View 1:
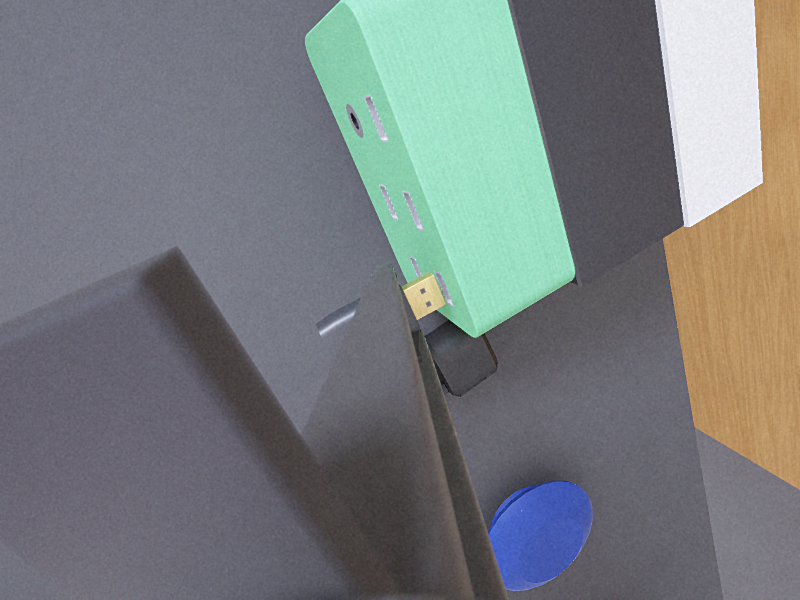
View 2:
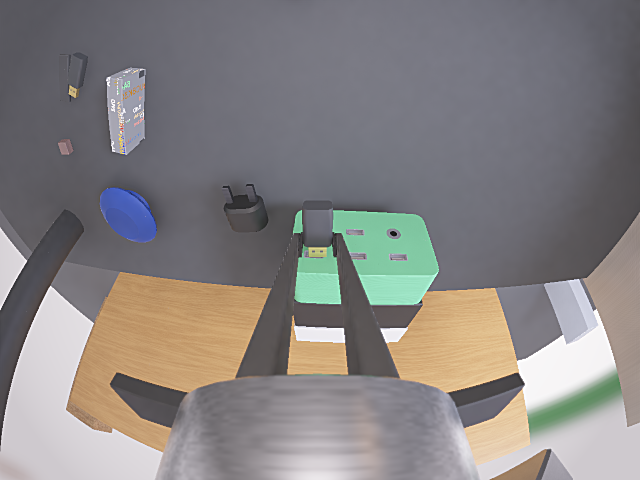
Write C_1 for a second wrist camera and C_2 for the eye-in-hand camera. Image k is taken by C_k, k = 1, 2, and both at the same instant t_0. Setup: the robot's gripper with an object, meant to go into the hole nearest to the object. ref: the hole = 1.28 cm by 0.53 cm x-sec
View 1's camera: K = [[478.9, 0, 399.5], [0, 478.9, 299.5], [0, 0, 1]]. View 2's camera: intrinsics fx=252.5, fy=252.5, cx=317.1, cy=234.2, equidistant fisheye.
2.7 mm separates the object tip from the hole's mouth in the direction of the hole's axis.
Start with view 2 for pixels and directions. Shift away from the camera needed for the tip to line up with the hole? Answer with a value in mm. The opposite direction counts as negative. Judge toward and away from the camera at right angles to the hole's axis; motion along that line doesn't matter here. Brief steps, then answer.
View 2: tip at (317, 254), hole at (313, 254)
View 1: tip at (437, 287), hole at (444, 288)
Let g be the gap along the axis, d the offset away from view 2's camera, and s the offset to the right in view 2
s ≈ 2.5 mm
In view 2 it looks -0.1 mm out along the axis: 0.63 g + 0.77 d - 0.01 s = -0.1
In view 1 it looks 1.7 mm out along the axis: 0.96 g + 0.25 d - 0.11 s = 1.7
Solving: g = 2.6 mm, d = -2.3 mm
Answer: +2.3
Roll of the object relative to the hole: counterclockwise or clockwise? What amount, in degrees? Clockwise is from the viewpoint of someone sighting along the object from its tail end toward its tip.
counterclockwise, 3°
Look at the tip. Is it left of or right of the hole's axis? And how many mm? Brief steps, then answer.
Tip at (317, 254), hole at (313, 254)
Gap along the axis ≈ 2.7 mm
Pushed straight in, it lands at (317, 257)
Its miss has a component of 3.6 px right
Scale that way ≈ 1.43 px/mm
Offset = 3.6 / 1.43 = 2.5 mm
Answer: right, 2.5 mm
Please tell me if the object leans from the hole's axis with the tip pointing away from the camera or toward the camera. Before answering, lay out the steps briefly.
Tip at (317, 254)
30 mm back along its center line: (317, 221)
If it were straight, that would be at (317, 222)
The difference has a component of 1.8 px away from the camera
At about 1.14 px/mm, that's 1.8 / 1.14 = 1.6 mm
Its tail end leans asin(1.6 / 30) = 3° that way, so its tip points toward the camera
Answer: toward
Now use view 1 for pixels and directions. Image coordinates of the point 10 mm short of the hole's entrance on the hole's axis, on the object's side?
(420, 302)
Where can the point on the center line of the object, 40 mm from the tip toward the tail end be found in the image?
(334, 343)
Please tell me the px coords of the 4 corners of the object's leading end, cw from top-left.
(429, 271), (433, 274), (446, 304), (441, 300)
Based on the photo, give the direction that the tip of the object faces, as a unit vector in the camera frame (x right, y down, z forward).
[0.87, -0.47, 0.13]
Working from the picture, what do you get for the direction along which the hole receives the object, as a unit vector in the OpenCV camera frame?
[0.86, -0.48, 0.18]
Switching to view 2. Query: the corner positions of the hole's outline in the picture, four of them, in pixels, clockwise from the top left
(305, 251), (323, 252), (322, 257), (304, 257)
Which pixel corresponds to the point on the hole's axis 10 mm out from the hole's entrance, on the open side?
(313, 245)
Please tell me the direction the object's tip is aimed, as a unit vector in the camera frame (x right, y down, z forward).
[0.00, 0.73, 0.69]
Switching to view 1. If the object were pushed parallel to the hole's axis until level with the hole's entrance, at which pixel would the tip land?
(444, 284)
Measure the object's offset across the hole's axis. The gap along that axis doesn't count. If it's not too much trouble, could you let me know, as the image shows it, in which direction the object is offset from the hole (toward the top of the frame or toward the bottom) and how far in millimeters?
Toward the top of the frame, 1.4 mm
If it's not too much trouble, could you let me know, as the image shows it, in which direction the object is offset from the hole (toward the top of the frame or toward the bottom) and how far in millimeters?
Toward the top of the frame, 1.4 mm
